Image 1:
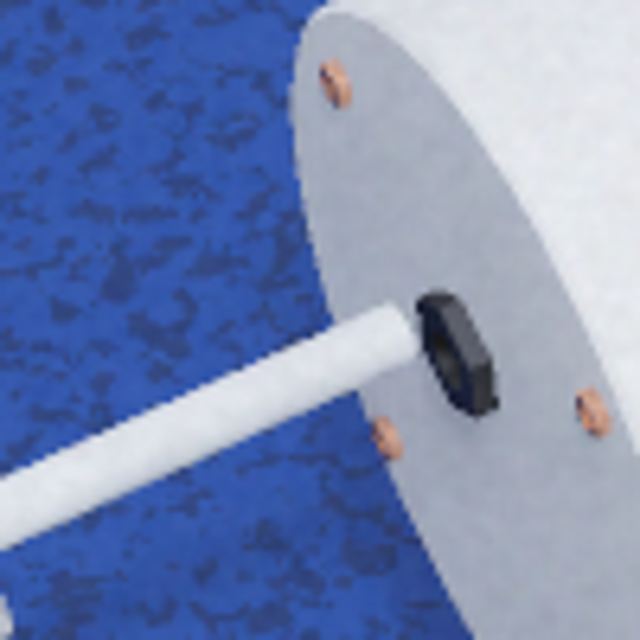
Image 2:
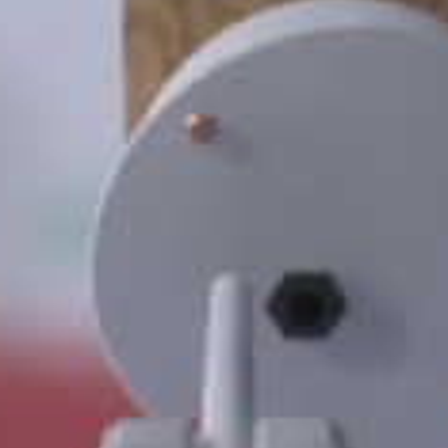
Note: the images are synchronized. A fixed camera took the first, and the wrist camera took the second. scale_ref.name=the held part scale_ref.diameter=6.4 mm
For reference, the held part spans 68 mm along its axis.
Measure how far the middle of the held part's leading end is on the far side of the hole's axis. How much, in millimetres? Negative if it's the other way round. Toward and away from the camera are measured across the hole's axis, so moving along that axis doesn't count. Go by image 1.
-13

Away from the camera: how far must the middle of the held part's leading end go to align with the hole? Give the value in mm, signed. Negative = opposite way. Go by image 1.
13

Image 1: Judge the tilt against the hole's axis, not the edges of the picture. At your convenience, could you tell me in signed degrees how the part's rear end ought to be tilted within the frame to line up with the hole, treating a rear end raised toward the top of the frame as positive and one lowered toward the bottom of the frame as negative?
+2°

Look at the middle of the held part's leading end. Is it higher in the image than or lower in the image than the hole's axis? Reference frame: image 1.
higher

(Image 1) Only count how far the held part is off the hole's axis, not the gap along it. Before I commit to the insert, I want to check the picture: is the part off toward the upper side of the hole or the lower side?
It's off toward the upper side in the picture.

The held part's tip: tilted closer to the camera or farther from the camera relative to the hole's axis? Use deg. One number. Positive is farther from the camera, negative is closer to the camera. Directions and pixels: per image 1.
-2
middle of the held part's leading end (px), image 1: (402, 331)
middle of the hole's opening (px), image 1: (446, 358)
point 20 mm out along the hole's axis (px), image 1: (271, 430)
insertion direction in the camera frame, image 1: [0.86, -0.40, 0.33]
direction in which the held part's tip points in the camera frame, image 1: [0.85, -0.44, 0.29]
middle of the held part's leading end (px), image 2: (231, 291)
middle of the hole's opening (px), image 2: (306, 309)
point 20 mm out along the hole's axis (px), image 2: (309, 363)
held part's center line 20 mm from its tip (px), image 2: (230, 346)
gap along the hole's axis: 7 mm
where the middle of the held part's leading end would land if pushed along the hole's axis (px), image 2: (233, 275)
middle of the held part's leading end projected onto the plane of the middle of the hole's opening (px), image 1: (462, 307)
